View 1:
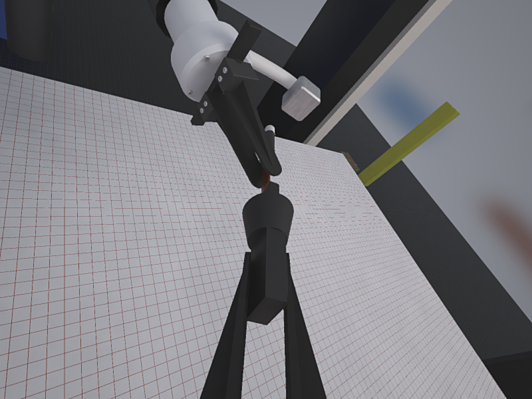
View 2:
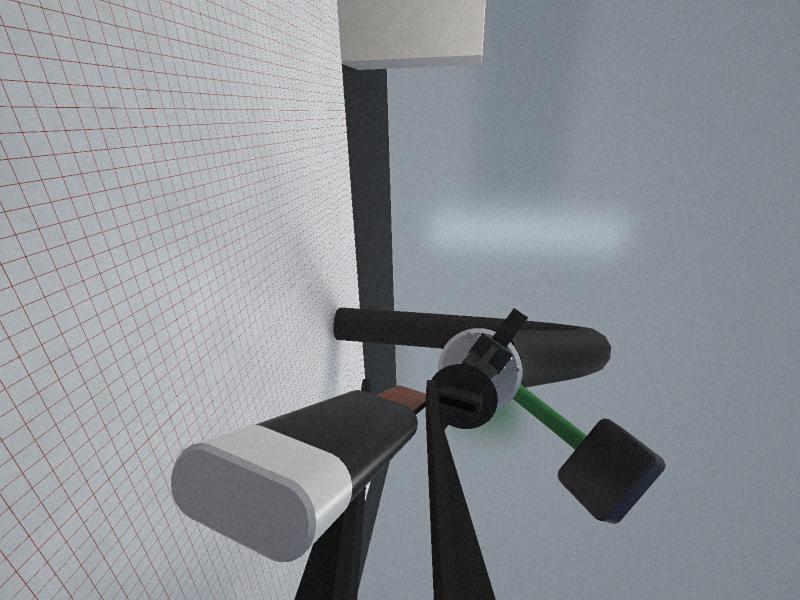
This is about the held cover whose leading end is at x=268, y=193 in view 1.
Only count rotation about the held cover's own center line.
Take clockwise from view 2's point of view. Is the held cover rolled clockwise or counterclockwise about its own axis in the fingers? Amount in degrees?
23° counterclockwise

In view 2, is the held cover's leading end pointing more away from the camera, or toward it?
Toward

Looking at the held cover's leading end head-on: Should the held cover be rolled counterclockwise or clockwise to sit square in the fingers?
Clockwise

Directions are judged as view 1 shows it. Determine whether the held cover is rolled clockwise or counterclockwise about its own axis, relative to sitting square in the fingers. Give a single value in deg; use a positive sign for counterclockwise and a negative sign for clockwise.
-23
